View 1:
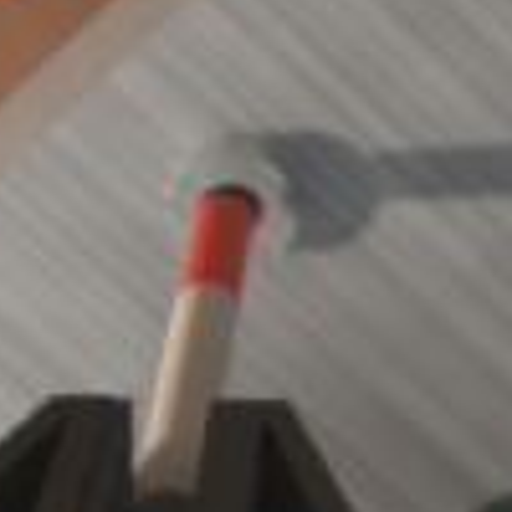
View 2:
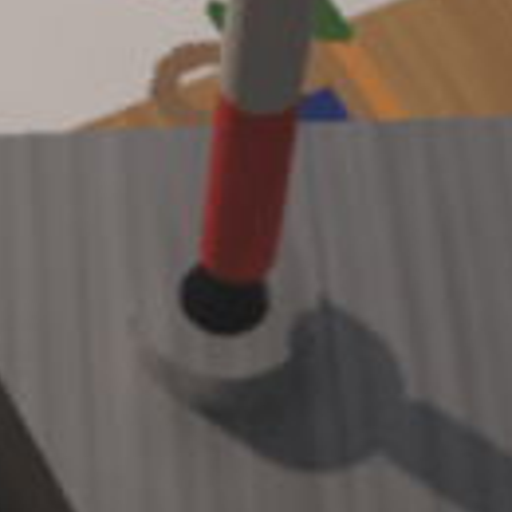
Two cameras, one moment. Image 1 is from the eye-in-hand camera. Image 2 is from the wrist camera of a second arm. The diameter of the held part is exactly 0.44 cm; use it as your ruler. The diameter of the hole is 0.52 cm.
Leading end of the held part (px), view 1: (224,219)
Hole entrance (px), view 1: (231,213)
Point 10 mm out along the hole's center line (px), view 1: (219,274)
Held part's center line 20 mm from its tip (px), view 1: (201,342)
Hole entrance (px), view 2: (225,295)
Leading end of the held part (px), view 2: (238,249)
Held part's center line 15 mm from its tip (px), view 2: (260,84)
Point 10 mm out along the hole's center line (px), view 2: (233,196)
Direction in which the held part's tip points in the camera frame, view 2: [-0.05, 0.67, 0.74]
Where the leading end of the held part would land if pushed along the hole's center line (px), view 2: (235,281)
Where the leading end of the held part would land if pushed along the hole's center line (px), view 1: (228,200)
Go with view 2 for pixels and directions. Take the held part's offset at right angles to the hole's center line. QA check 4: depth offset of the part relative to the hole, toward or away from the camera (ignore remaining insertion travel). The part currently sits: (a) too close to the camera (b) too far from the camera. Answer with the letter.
b
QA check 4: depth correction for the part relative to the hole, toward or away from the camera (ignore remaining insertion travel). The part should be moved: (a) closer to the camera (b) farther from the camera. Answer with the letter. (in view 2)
a
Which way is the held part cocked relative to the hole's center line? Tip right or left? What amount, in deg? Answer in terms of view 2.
1.5° left
